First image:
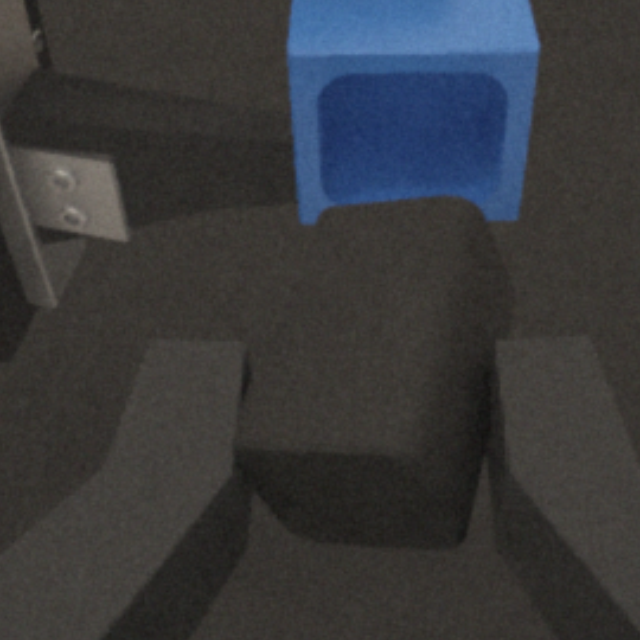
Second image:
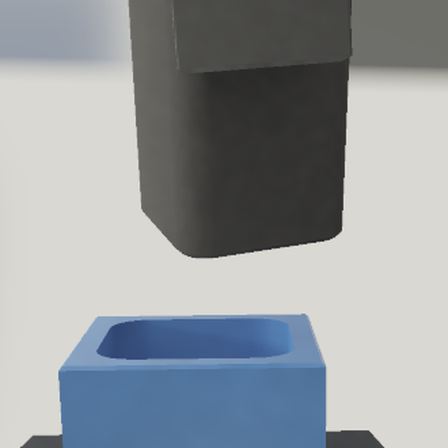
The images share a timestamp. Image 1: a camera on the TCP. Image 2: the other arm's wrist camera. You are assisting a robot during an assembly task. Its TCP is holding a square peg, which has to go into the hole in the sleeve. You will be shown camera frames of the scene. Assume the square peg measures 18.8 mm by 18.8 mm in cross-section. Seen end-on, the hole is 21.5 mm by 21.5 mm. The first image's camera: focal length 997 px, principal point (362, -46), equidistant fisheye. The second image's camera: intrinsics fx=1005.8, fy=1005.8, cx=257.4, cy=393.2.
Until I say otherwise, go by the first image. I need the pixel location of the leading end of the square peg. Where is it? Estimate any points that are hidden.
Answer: (418, 257)
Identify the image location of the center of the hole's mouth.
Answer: (411, 145)
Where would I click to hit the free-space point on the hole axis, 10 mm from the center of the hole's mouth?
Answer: (415, 207)
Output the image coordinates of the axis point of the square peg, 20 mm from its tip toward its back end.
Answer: (374, 406)
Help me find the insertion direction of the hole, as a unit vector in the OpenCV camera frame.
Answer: [0.00, -0.53, 0.85]
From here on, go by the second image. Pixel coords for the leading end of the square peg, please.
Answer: (239, 222)
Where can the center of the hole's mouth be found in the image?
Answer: (197, 337)
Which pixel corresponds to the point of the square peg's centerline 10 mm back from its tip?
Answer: (238, 132)
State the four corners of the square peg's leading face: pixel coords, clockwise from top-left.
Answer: (140, 207), (281, 188), (346, 238), (189, 262)
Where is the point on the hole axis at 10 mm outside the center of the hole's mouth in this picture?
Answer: (195, 249)
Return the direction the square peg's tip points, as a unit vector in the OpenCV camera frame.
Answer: [0.00, 0.87, 0.50]
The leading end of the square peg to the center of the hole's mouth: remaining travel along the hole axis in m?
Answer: 0.0129 m
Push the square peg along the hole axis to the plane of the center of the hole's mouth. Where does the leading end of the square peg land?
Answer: (240, 335)
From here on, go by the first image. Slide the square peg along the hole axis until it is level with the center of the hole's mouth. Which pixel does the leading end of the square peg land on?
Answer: (414, 175)
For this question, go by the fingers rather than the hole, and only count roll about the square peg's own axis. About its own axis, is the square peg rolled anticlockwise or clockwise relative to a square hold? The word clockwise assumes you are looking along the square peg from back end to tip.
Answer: anticlockwise
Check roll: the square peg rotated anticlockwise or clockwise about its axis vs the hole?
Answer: anticlockwise
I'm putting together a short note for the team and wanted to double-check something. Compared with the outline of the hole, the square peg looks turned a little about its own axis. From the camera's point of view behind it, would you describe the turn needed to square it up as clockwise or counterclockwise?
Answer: Clockwise
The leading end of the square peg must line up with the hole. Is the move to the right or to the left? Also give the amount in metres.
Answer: 0.0001 m left
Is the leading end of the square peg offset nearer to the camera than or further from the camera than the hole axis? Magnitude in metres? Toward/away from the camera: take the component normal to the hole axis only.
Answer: 0.0050 m further
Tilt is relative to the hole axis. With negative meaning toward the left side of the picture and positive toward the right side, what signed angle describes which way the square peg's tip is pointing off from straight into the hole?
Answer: +14.5°
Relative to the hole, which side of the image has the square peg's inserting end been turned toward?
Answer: Right
